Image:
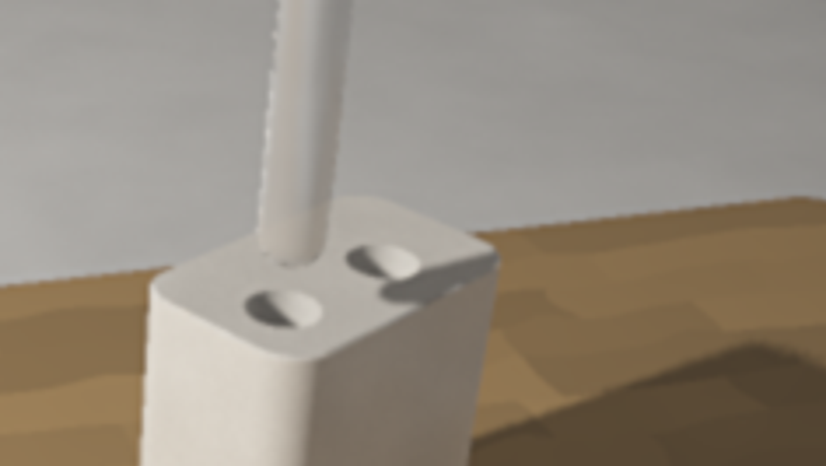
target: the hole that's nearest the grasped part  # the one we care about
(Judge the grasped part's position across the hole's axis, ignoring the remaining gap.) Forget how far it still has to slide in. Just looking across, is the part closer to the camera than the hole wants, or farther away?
closer
